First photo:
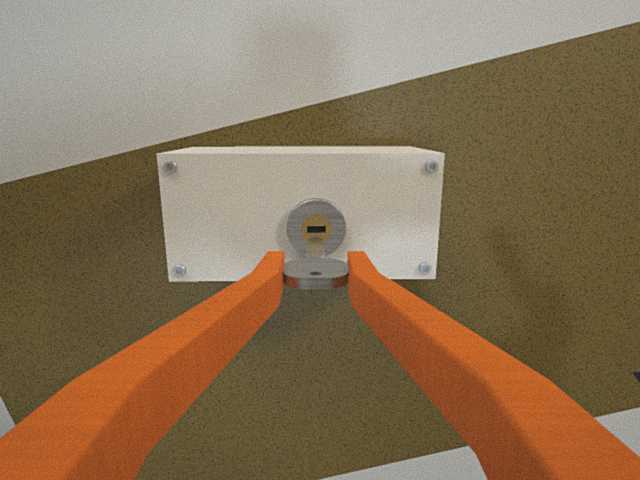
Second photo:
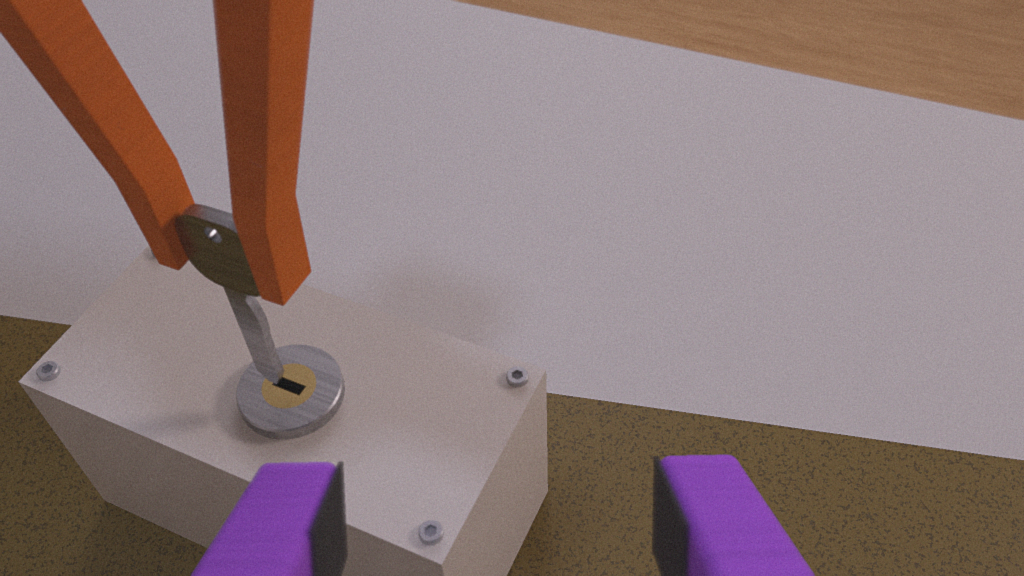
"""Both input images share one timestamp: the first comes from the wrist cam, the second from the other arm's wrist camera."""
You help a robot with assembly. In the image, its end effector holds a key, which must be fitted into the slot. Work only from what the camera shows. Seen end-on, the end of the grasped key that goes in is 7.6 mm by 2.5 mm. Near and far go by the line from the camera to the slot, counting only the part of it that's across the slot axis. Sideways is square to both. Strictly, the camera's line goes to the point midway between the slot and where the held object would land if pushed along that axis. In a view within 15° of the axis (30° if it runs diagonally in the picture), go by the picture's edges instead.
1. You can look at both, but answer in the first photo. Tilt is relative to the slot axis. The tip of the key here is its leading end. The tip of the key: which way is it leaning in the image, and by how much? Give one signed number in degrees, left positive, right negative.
-1.8°

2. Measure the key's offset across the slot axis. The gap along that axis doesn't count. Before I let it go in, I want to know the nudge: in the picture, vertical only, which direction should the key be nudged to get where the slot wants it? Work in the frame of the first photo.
Up

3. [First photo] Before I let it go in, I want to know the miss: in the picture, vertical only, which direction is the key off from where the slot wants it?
Down
